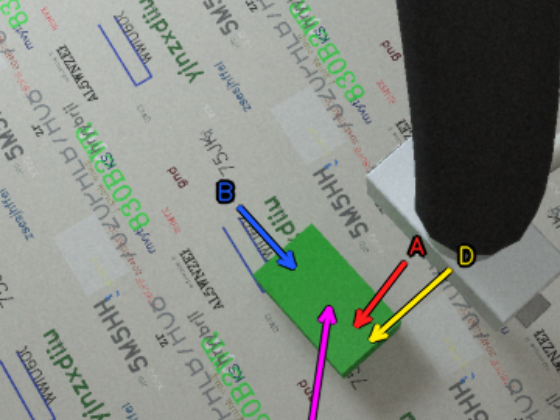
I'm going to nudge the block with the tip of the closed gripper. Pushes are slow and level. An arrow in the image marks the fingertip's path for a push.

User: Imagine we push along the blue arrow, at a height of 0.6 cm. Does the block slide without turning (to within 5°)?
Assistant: Yes.
